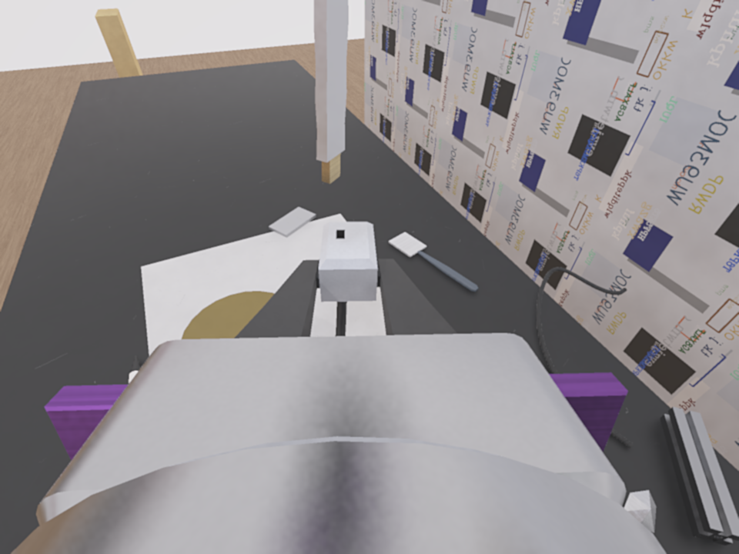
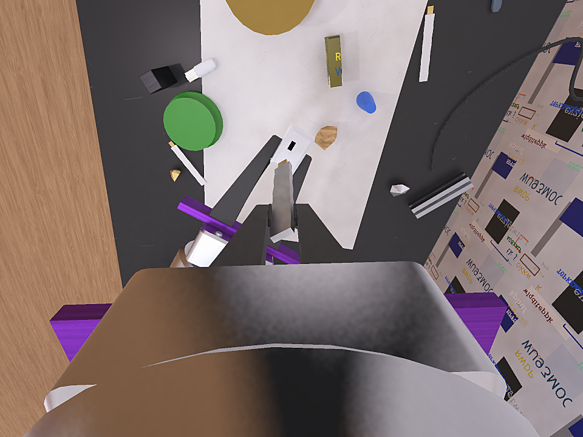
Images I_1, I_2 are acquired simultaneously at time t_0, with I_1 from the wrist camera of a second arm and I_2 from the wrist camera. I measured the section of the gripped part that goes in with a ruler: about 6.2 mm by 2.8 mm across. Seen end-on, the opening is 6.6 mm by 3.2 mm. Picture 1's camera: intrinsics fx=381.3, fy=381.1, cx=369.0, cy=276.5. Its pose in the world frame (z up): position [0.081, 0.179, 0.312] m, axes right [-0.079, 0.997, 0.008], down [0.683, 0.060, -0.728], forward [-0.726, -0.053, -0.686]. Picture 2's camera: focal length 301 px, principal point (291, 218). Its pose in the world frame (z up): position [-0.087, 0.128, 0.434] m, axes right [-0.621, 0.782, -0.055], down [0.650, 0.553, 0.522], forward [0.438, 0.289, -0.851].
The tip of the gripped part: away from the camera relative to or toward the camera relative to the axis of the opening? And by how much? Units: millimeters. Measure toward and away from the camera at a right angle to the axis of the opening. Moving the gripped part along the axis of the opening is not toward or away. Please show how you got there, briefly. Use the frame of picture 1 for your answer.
Picture 1: tip at (331, 178), opening at (340, 234)
Picture 2: tip at (283, 162), opening at (291, 145)
Let g be the gap along the axis, d the offset away from picture 1's camera, and s the offset to the right in picture 1
s ≈ -2.4 mm
In picture 1 it looks 17.0 mm out along the axis: 0.87 g + 0.5 d = 17.0
In picture 2 it looks 9.8 mm out along the axis: 0.21 g - 0.8 d + 0.56 s = 9.8
Solving: g = 23.9 mm, d = -7.6 mm
=> toward, 7.6 mm

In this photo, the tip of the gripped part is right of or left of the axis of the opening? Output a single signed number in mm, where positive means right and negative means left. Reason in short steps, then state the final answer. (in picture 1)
Tip at (331, 178), opening at (340, 234)
Gap along the axis ≈ 23.8 mm
Pushed straight in, it lands at (334, 245)
Its miss has a component of 6.8 px left
Scale that way ≈ 2.86 px/mm
Offset = 6.8 / 2.86 = 2.4 mm
=> -2.4

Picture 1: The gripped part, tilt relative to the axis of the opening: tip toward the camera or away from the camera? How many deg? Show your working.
Tip at (331, 178)
30 mm back along its center line: (331, 70)
If it were straight, that would be at (326, 68)
The difference has a component of 1.7 px toward the camera
At about 0.59 px/mm, that's 1.7 / 0.59 = 2.9 mm
Its tail end leans asin(2.9 / 30) = 6° that way, so its tip points away from the camera
=> away, 6 deg

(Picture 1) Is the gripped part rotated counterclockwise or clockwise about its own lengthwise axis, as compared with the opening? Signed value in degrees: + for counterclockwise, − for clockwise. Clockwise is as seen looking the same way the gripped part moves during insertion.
-28

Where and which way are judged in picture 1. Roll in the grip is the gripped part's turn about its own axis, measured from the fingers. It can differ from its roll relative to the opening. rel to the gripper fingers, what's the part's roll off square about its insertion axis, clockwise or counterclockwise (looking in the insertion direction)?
counterclockwise

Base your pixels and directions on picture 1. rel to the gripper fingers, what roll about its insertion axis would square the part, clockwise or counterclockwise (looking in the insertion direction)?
clockwise

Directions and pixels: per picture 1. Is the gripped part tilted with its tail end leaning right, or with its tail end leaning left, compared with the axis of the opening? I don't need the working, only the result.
right

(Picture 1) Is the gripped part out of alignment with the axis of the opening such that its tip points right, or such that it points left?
left
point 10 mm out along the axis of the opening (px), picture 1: (339, 208)
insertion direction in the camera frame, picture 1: [-0.02, 0.81, 0.59]
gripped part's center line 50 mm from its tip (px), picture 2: (282, 200)
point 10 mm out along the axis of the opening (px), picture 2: (291, 149)
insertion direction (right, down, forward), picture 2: [-0.02, -0.44, 0.90]
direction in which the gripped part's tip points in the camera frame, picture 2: [-0.02, -0.53, 0.85]
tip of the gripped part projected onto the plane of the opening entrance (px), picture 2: (283, 153)

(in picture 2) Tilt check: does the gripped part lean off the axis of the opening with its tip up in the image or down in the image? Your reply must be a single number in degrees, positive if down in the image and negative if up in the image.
-6

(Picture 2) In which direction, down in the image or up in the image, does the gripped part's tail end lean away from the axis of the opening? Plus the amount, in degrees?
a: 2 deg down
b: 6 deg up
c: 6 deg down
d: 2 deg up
c
